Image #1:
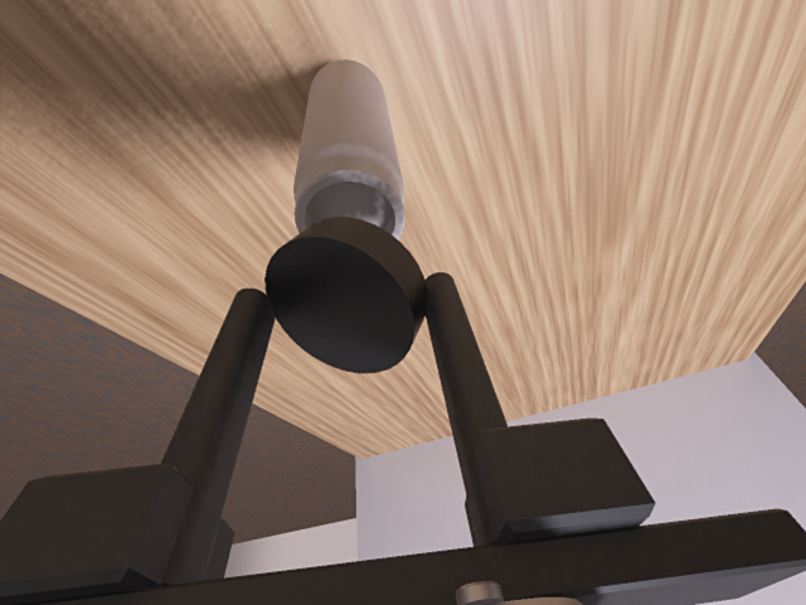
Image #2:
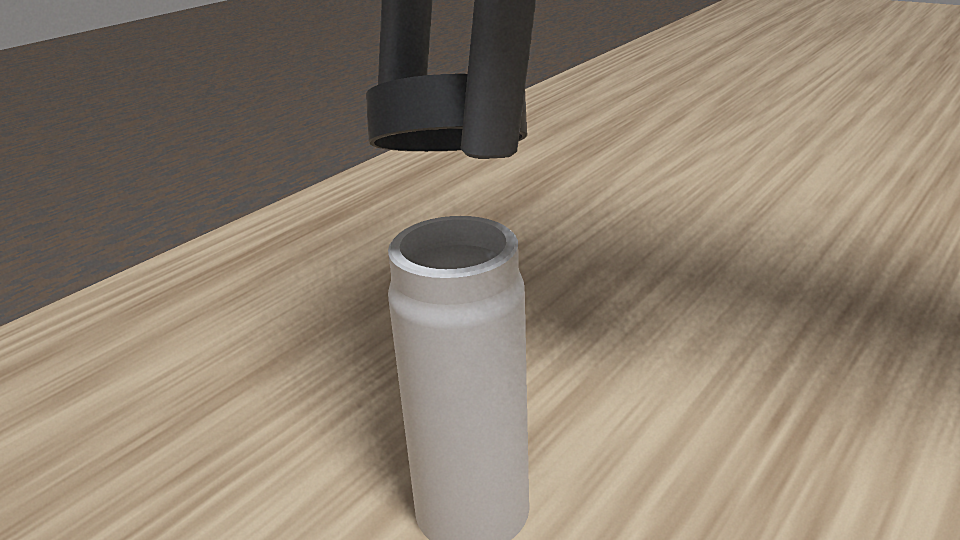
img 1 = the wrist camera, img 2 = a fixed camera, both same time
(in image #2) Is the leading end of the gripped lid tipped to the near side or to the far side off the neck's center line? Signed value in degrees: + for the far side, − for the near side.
-28
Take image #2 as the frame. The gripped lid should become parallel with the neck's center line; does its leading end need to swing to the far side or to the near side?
Far side
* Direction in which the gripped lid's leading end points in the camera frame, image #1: [0.32, -0.56, 0.77]
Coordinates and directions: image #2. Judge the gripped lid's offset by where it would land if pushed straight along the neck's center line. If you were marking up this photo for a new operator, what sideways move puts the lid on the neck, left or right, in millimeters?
Left, 0.8 mm
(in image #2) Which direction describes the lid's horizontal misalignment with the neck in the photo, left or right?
Right
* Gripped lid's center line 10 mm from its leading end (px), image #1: [341, 307]
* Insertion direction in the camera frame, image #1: [-0.11, -0.76, 0.64]
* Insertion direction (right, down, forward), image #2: [0.05, 0.86, 0.50]
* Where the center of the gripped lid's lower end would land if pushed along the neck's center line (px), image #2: [455, 244]
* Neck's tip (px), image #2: [452, 242]
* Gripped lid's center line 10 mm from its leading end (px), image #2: [446, 102]
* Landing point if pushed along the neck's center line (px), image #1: [354, 222]
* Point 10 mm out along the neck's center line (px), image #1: [351, 241]
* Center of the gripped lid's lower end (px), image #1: [357, 287]
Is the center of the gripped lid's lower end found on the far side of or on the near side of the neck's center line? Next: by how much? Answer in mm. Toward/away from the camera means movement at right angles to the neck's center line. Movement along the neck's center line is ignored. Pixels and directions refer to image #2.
Near side, 1.1 mm
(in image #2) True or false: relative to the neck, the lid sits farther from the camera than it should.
False
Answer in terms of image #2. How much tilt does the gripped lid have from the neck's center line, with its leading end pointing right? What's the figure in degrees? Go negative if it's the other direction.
-1
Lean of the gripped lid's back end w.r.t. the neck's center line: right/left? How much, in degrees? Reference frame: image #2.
Right, 1°
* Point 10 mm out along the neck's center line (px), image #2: [450, 211]
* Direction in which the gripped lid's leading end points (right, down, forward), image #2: [0.05, 1.00, 0.03]
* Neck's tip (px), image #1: [350, 222]
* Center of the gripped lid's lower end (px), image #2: [448, 140]
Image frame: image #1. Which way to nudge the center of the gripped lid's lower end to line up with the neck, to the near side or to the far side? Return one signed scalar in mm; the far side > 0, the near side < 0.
0.3
